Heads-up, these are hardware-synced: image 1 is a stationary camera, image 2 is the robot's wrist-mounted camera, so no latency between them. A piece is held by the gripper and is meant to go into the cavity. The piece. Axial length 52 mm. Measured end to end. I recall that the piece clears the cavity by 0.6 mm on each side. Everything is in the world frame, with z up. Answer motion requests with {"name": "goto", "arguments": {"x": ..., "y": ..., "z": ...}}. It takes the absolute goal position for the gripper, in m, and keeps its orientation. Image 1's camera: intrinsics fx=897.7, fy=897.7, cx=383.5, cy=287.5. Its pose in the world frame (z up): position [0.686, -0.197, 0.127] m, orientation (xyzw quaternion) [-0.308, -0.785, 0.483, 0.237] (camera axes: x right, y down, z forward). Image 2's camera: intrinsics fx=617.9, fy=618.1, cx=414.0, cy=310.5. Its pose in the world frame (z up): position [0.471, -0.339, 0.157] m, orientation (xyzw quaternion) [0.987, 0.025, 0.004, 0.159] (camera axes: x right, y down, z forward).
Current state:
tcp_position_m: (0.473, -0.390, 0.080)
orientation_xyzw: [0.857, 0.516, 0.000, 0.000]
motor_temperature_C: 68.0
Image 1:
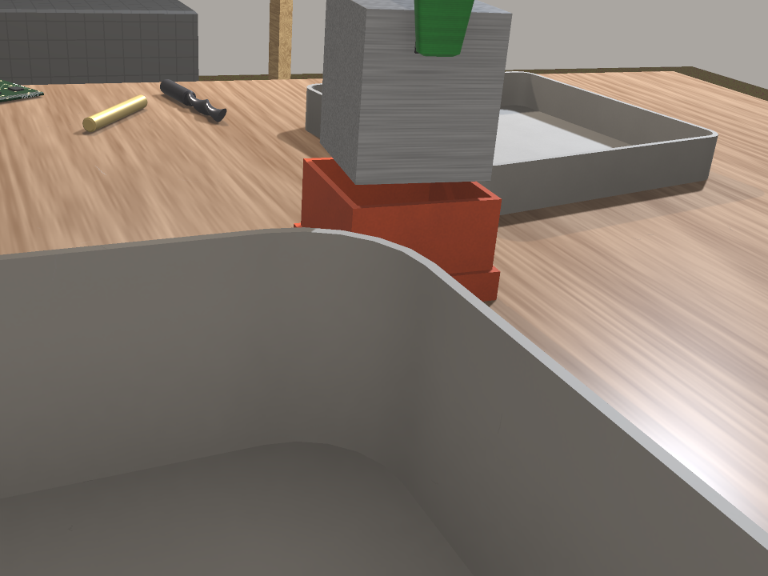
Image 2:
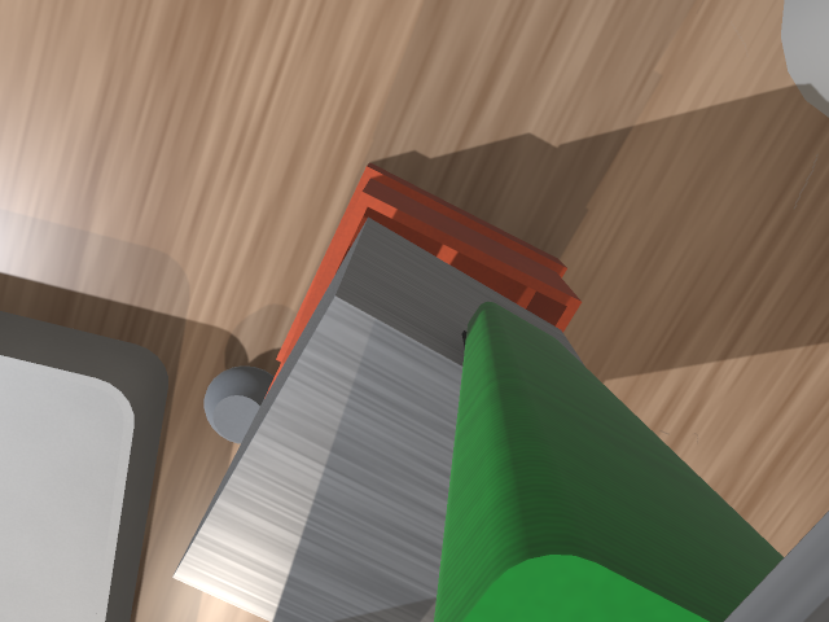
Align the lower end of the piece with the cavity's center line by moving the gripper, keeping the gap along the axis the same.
{"name": "goto", "arguments": {"x": 0.475, "y": -0.389, "z": 0.080}}

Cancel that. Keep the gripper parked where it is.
{"name": "goto", "arguments": {"x": 0.473, "y": -0.390, "z": 0.080}}
